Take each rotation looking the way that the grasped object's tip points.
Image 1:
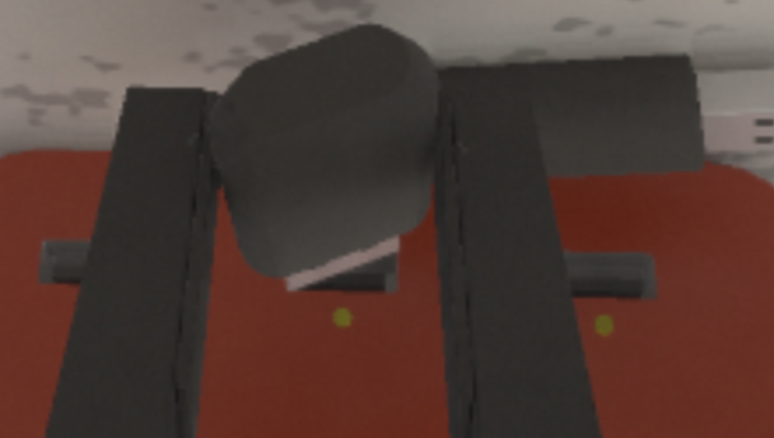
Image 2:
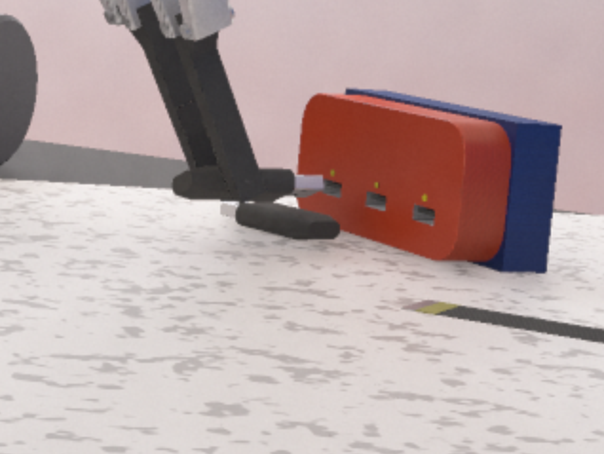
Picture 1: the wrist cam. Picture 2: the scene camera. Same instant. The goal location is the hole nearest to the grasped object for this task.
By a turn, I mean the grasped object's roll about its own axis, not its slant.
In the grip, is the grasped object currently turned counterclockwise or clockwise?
counterclockwise
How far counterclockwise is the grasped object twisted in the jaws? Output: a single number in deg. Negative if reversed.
21.0
